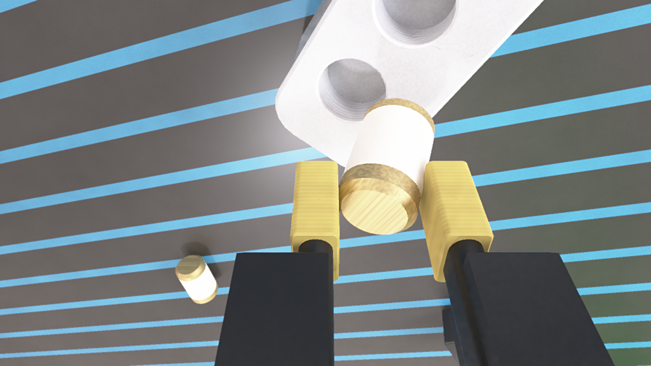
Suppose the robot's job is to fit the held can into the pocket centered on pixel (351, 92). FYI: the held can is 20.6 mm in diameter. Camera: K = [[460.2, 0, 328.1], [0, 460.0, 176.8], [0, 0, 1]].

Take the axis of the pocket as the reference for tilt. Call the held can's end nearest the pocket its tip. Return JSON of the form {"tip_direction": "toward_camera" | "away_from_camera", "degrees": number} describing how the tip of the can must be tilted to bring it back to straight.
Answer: {"tip_direction": "away_from_camera", "degrees": 10}
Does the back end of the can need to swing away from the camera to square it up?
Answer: No
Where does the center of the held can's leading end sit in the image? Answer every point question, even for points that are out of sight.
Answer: (399, 122)
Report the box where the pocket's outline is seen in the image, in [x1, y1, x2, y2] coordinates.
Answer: [317, 59, 385, 122]
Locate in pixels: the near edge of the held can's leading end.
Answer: (408, 101)
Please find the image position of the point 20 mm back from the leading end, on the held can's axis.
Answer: (385, 171)
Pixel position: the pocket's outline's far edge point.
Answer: (342, 120)
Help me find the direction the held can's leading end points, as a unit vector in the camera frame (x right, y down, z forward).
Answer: [0.28, -0.71, 0.64]
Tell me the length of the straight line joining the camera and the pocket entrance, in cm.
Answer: 14.5 cm
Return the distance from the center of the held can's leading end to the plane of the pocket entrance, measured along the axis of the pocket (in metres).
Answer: 0.0093 m
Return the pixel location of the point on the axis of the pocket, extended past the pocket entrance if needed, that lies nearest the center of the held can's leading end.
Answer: (344, 106)
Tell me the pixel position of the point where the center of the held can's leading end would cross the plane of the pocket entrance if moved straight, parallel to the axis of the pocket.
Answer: (403, 107)
